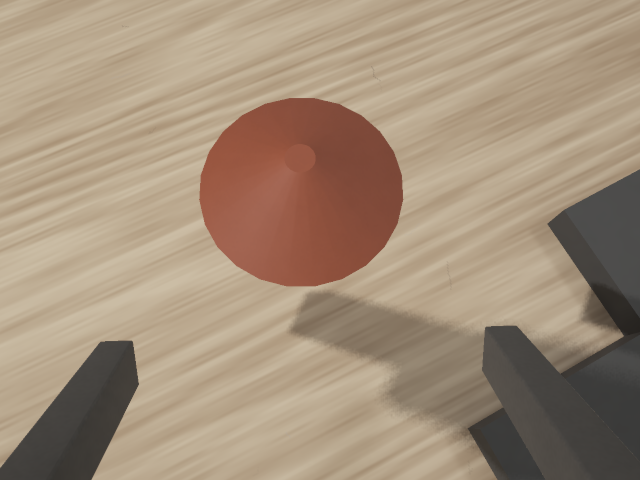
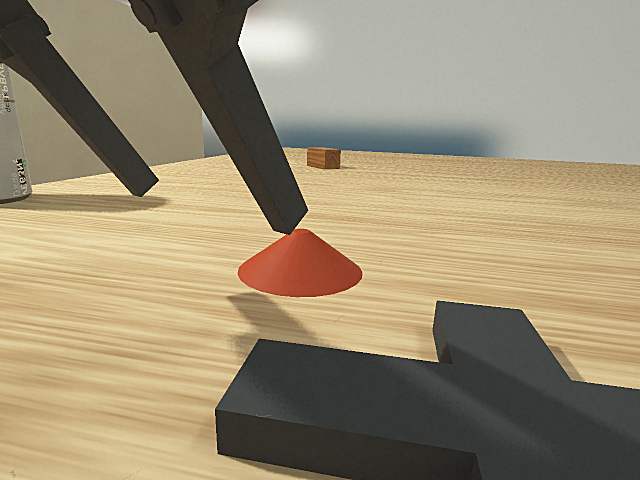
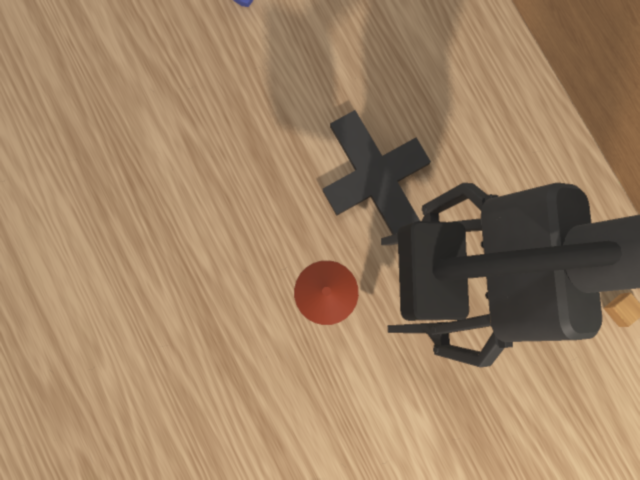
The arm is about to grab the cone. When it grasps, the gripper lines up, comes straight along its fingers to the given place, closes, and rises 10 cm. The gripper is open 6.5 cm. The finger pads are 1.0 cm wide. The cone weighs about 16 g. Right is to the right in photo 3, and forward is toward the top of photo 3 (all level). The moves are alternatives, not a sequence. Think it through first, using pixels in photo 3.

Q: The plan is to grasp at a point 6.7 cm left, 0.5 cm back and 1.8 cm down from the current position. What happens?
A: Open fingertips: (305, 254) and (309, 331)
Their height above the table: 2.1 cm
Way in: clear.
Between the pads: nothing. They close 0.5 cm to the side of it.
Answer: The fingers miss it, and close on air.

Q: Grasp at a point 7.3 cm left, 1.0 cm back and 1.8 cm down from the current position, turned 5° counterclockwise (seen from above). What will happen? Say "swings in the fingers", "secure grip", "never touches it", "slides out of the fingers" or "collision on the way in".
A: Open fingertips: (294, 259) and (305, 336)
Their height above the table: 2.2 cm
Way in: clear.
Between the pads: nothing. They close 1.0 cm to the side of it.
Answer: never touches it

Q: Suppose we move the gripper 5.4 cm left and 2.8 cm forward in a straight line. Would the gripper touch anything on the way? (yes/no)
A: Path of the gripper's tip: (388, 285) to (322, 251)
Height above the table: 3.9 cm to 3.9 cm
Nothing is in the way.
Answer: no
